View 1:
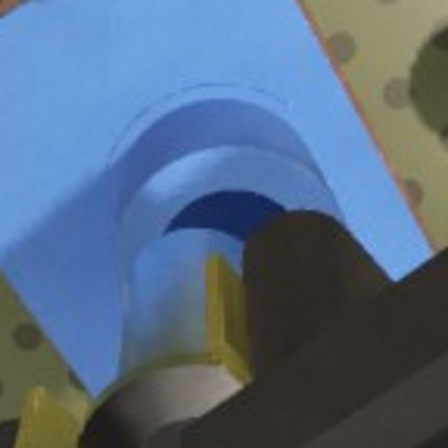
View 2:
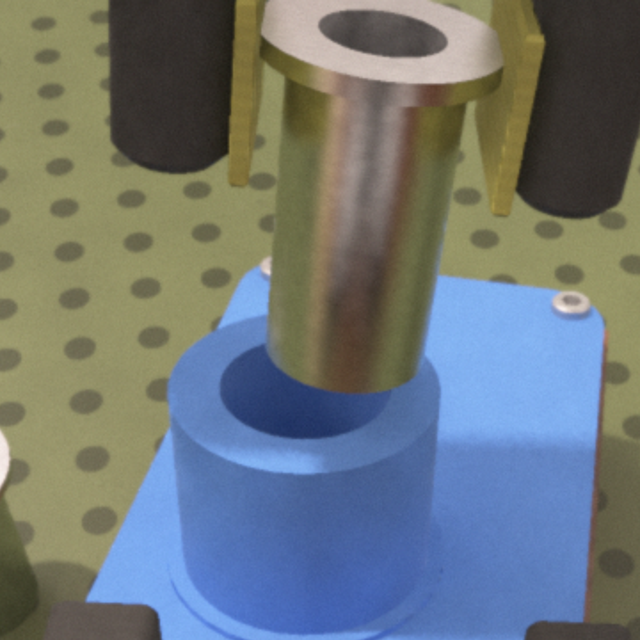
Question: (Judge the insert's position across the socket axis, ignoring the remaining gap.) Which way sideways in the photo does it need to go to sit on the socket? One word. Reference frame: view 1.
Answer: right
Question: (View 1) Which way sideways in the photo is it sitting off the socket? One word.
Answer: left
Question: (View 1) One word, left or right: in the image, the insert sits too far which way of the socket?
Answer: left
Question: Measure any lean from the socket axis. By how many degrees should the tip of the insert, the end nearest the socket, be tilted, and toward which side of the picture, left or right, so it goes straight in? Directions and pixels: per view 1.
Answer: 3° to the left
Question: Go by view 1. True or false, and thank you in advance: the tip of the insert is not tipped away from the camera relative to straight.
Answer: True
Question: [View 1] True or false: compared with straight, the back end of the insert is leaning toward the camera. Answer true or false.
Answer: false
